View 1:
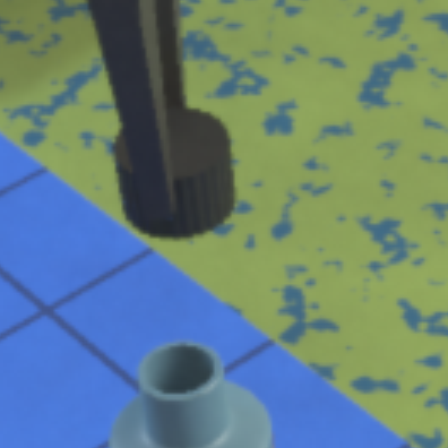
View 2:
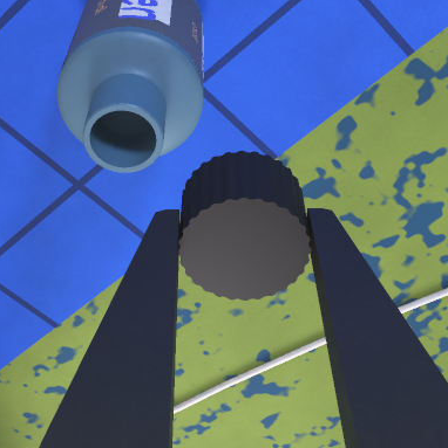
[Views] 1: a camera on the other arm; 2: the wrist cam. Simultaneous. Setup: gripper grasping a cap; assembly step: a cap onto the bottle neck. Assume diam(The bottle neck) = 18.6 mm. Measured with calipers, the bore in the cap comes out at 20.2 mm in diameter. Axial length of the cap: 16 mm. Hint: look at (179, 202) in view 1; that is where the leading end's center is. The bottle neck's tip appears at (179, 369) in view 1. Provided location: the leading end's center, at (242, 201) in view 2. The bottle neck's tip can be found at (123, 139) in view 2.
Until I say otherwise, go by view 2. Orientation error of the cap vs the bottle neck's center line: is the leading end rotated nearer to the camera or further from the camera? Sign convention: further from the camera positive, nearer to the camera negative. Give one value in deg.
-1

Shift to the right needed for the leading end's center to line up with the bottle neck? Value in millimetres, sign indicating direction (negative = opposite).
-26.1

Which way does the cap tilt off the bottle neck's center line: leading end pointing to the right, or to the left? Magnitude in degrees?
1° right

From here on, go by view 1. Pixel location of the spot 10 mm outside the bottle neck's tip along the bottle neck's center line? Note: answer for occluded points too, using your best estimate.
(173, 334)

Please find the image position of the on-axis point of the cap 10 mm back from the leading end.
(174, 164)

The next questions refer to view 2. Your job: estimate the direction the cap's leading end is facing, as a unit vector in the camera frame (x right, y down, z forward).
[0.02, -0.52, 0.85]

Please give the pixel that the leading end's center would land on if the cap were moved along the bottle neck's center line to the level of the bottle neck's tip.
(237, 140)

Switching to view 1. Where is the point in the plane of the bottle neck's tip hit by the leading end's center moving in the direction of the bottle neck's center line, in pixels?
(192, 288)

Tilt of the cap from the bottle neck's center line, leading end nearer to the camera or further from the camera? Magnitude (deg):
1° further
